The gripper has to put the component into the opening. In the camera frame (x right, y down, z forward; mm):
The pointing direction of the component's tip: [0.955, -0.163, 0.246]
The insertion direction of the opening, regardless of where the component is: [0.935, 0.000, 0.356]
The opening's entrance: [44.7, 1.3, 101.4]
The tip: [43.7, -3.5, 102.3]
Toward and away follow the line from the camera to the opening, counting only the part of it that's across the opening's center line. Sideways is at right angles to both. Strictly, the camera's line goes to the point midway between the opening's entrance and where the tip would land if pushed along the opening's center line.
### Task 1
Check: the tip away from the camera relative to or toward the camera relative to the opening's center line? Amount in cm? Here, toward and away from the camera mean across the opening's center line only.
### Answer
0.1 cm away
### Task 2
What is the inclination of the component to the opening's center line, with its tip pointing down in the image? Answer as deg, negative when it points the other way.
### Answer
-9
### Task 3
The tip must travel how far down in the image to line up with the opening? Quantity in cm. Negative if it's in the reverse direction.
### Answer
0.5
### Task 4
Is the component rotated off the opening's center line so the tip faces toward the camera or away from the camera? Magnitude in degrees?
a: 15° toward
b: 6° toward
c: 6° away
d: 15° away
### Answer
b
